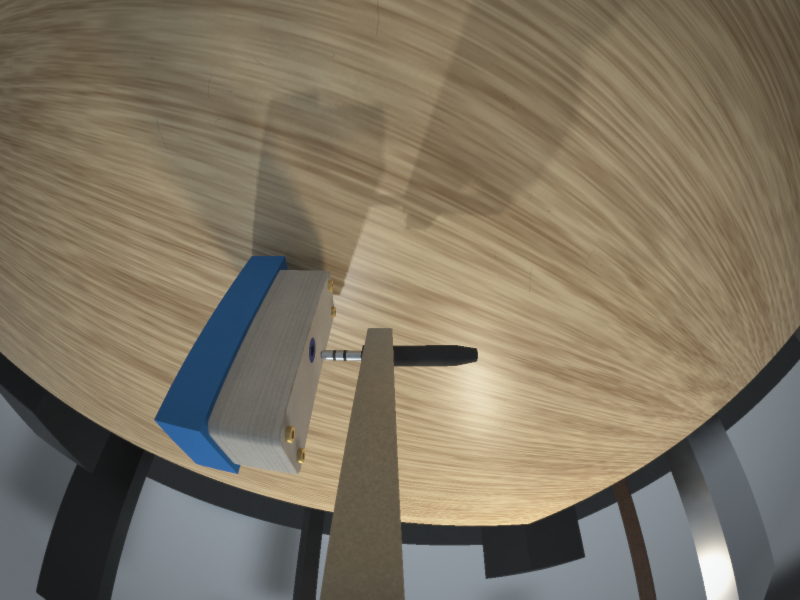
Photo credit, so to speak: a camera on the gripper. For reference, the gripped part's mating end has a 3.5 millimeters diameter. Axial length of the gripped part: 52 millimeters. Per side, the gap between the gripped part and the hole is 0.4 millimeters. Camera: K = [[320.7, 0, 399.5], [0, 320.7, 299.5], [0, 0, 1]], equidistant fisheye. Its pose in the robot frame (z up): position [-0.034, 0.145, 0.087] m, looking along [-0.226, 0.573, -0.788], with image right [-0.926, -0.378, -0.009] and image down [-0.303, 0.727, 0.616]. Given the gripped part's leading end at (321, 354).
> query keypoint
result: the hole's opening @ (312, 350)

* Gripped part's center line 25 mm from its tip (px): (396, 356)
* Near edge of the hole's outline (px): (310, 350)
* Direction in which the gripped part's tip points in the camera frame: [-1.00, 0.00, -0.01]
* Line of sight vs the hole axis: 76 degrees
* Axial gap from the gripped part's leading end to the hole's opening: 4 mm
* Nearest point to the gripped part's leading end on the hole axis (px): (322, 350)
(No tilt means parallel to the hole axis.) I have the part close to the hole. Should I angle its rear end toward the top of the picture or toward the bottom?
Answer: Bottom
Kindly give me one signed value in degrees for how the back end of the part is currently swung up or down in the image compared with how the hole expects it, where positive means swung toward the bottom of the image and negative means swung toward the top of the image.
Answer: -2°
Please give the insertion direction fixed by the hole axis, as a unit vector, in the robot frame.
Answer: [0.94, 0.34, 0.00]
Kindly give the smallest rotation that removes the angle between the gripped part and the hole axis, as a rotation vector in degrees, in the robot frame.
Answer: [0, 1, -1]
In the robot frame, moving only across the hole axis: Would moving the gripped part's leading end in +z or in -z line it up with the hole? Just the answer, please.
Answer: -z
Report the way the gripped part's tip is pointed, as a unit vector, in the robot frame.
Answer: [0.93, 0.37, 0.02]
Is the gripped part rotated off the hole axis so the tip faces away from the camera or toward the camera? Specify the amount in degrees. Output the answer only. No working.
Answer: 0 degrees
